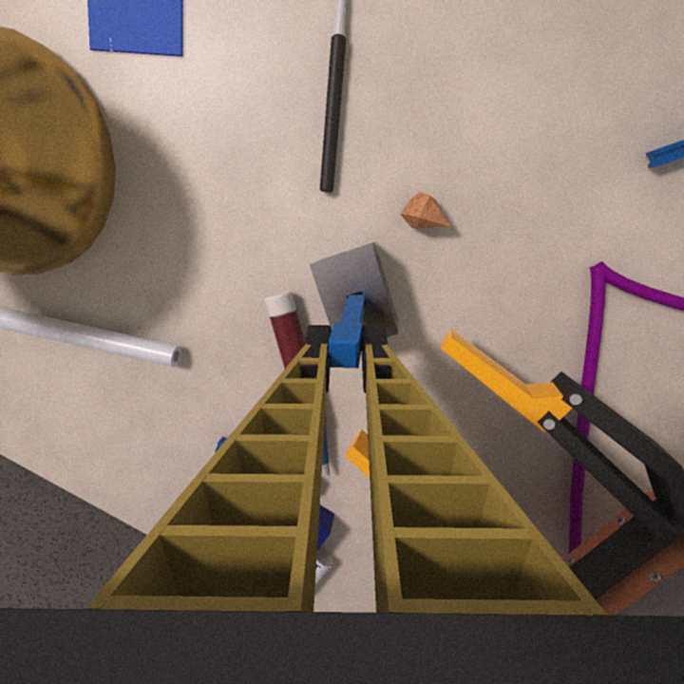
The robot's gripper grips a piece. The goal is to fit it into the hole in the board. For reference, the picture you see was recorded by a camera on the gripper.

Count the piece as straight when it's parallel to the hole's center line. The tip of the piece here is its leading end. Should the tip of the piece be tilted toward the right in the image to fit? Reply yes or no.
yes

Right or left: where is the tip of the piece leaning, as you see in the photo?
left

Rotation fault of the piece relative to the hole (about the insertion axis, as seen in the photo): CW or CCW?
CW

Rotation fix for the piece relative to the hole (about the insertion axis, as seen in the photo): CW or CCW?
CCW

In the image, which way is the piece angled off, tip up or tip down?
Tip up
